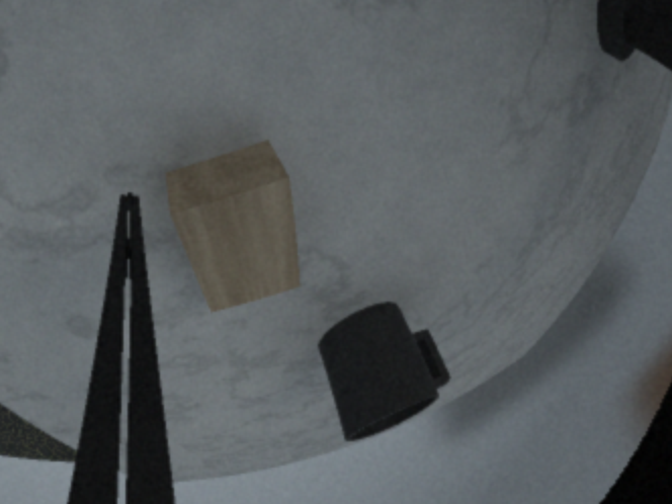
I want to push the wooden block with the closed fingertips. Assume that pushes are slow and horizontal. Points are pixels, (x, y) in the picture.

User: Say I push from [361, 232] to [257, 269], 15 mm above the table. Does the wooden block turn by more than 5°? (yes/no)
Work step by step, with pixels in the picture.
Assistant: In the picture, it goes mostly left.
The center of mass is at [239, 235].
The push's line passes below the center of mass.
Pushing left, below the center of mass, turns it clockwise.
Answer: yes
